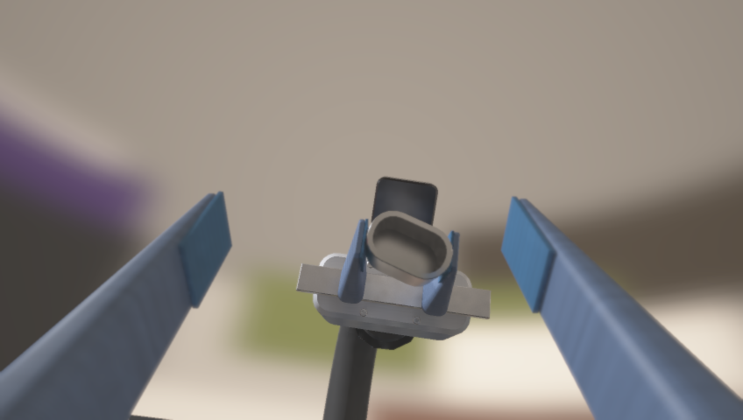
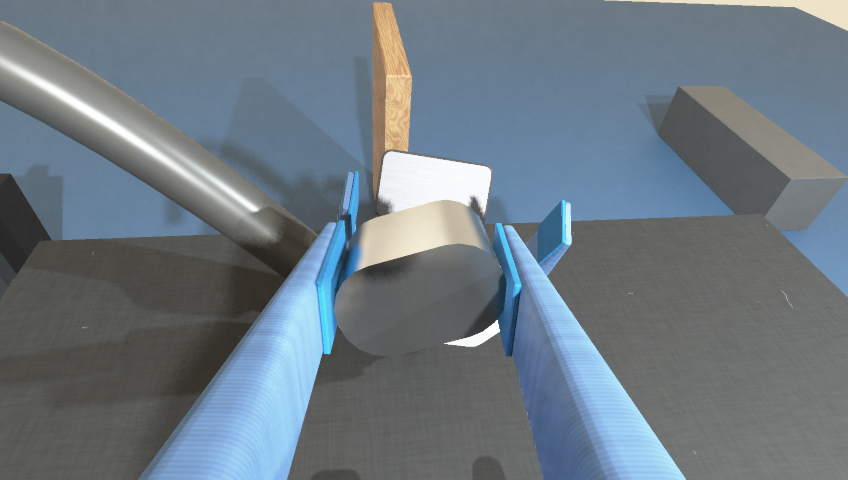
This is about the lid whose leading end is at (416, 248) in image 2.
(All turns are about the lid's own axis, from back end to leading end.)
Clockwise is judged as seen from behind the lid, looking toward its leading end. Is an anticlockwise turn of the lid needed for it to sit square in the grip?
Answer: no
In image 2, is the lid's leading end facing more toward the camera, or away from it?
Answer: away
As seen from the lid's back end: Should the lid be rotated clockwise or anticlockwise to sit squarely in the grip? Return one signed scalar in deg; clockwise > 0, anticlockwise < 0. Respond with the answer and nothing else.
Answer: 17
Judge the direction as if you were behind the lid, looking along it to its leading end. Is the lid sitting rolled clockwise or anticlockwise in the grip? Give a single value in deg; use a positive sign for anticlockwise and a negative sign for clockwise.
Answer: 17
